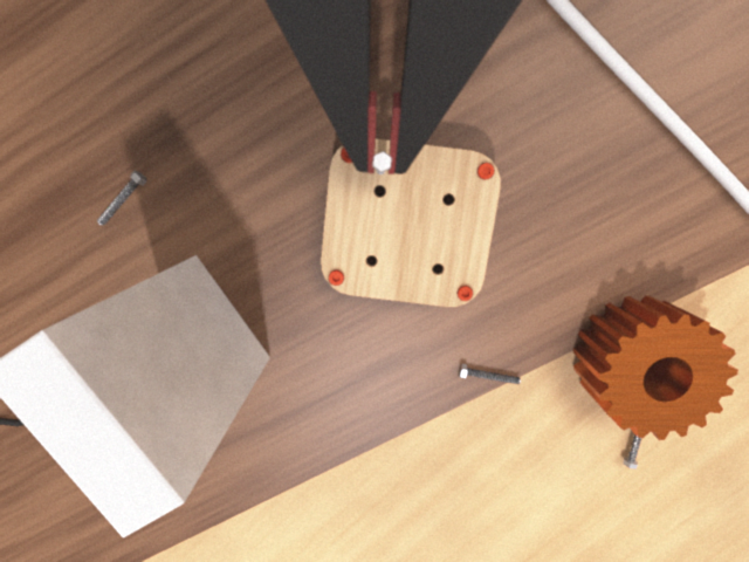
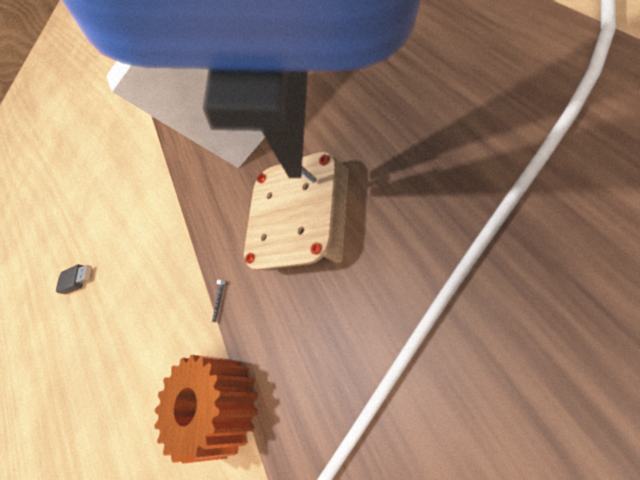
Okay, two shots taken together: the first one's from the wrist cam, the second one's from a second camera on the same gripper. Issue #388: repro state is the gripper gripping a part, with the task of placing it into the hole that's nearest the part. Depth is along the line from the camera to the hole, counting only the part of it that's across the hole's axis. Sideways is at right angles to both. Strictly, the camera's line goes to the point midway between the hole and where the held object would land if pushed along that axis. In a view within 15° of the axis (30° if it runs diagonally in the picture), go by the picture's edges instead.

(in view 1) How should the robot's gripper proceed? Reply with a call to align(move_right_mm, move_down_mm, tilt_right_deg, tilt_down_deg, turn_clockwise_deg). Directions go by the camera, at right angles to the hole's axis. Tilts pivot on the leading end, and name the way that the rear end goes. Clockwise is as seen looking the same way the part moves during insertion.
align(-0.3, 6.5, -1, 6, 0)
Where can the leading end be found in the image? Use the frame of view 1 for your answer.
(380, 169)
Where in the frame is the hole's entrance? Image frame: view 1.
(379, 191)
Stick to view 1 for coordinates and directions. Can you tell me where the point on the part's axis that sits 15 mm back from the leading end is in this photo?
(381, 164)
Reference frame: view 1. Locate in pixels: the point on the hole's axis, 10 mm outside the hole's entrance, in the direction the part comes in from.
(379, 193)
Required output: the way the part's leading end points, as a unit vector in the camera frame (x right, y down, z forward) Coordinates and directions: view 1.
[0.00, -0.13, 0.99]
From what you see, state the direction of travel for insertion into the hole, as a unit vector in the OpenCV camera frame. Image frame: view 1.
[0.02, -0.24, 0.97]
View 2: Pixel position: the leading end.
(314, 180)
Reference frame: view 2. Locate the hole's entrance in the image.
(305, 186)
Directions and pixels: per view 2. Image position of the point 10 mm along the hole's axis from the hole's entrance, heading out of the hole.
(291, 177)
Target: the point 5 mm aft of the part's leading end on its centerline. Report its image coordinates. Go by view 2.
(308, 175)
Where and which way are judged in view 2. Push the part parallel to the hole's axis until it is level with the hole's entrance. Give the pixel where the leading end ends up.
(317, 182)
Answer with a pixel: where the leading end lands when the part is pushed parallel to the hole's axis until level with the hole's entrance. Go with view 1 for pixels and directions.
(380, 169)
